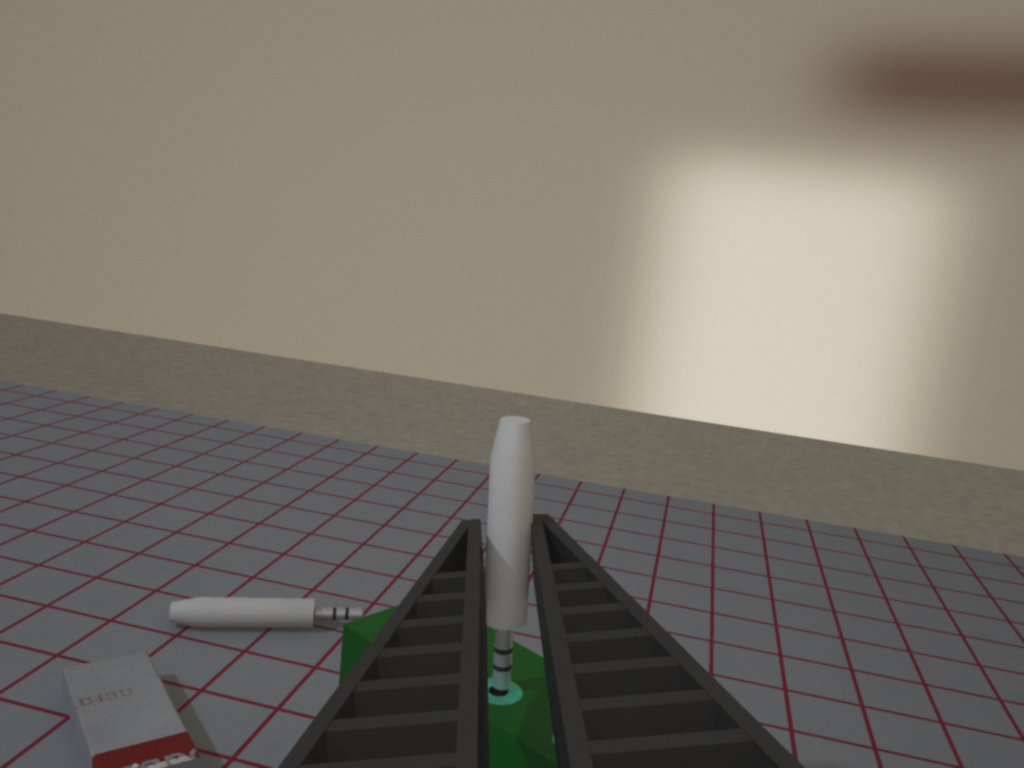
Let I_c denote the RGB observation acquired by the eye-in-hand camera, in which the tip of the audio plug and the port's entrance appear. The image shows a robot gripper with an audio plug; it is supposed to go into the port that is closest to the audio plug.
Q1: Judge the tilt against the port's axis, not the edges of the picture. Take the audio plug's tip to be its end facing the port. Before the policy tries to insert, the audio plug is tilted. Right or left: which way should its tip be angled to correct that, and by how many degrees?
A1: Left, 3 degrees
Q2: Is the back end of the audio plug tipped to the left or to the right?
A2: left
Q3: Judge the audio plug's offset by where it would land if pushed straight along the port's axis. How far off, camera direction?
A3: 1.1 mm too far from the camera.
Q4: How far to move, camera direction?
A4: 1.1 mm toward the camera.
